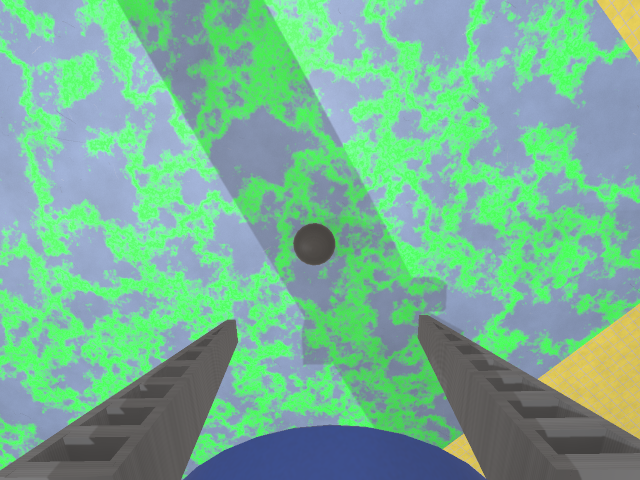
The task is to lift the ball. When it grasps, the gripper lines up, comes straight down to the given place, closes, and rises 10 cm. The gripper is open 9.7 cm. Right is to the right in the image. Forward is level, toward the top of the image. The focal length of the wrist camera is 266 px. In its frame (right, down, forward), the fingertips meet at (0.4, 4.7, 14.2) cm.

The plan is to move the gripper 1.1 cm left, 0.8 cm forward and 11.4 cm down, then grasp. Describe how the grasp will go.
It slips out of the fingers as they lift.
